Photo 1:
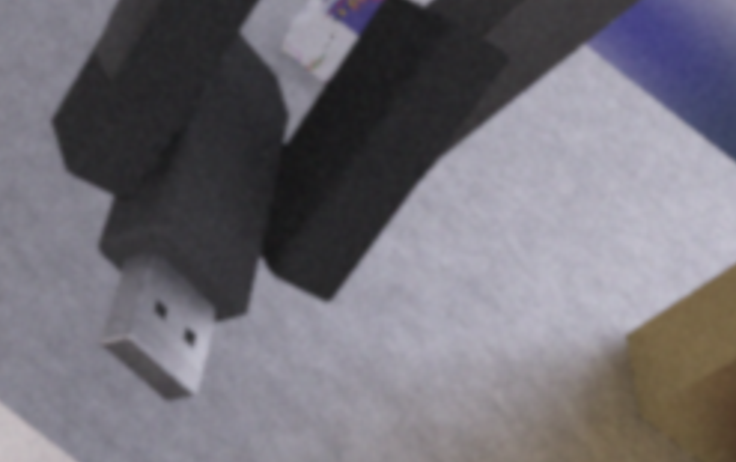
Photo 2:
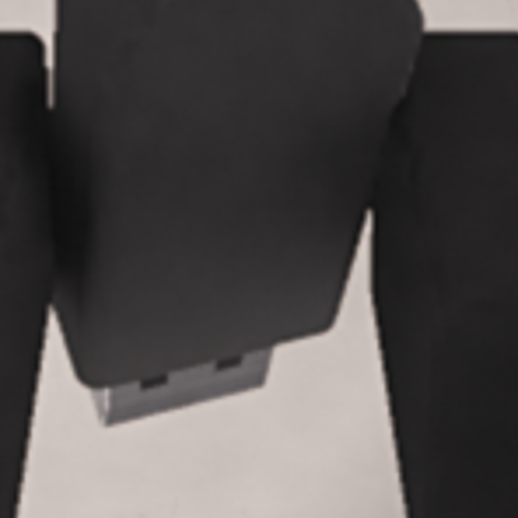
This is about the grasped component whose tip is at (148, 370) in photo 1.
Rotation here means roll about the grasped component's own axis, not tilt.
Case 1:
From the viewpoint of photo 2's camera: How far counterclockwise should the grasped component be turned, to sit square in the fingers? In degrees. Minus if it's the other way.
-18.2
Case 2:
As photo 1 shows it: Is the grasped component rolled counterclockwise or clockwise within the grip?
Clockwise
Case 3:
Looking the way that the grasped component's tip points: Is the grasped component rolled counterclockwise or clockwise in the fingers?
Counterclockwise
